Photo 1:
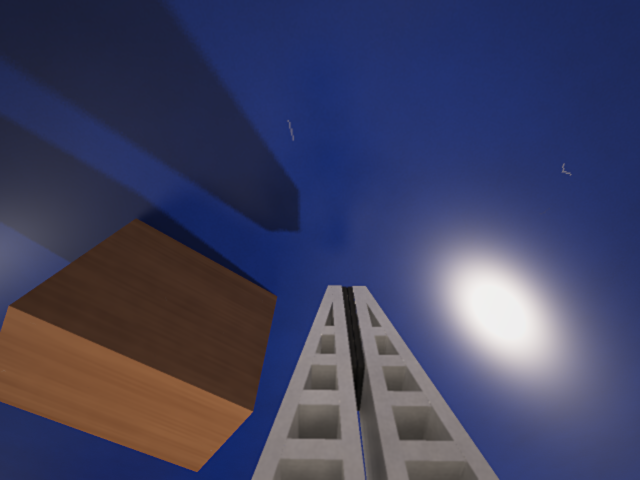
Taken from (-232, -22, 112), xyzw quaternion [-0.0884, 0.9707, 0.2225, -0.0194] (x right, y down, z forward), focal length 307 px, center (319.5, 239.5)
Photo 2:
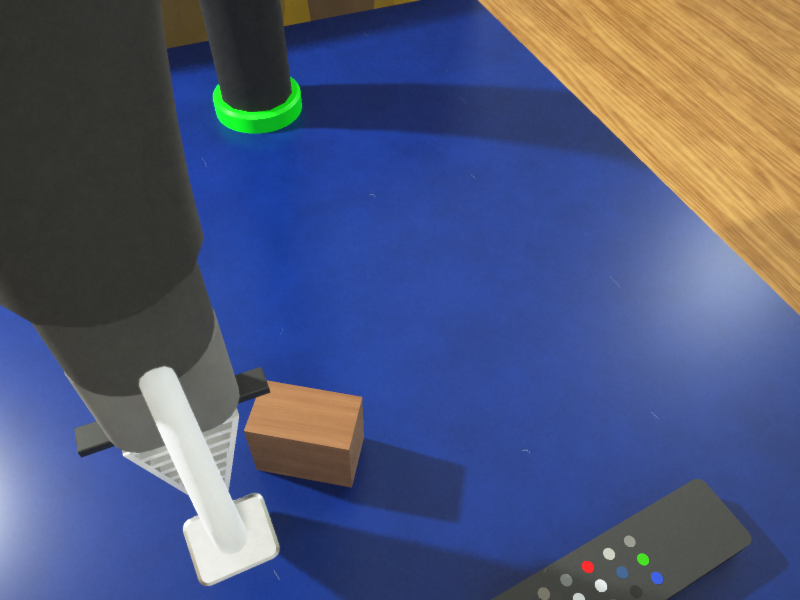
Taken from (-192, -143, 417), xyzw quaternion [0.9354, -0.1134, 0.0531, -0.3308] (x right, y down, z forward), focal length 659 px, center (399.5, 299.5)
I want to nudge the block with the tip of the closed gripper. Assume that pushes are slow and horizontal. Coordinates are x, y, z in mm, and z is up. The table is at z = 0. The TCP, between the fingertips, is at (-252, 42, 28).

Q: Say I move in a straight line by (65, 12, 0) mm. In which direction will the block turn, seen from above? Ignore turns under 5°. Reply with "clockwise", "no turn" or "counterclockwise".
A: counterclockwise

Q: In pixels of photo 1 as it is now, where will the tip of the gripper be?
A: (152, 305)

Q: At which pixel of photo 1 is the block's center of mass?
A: (163, 333)

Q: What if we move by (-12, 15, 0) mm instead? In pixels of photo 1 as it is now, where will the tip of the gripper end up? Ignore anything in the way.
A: (367, 343)

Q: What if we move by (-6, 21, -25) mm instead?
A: (344, 309)

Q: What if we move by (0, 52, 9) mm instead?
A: (318, 427)

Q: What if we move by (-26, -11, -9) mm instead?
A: (420, 277)

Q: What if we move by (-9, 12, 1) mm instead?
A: (362, 337)
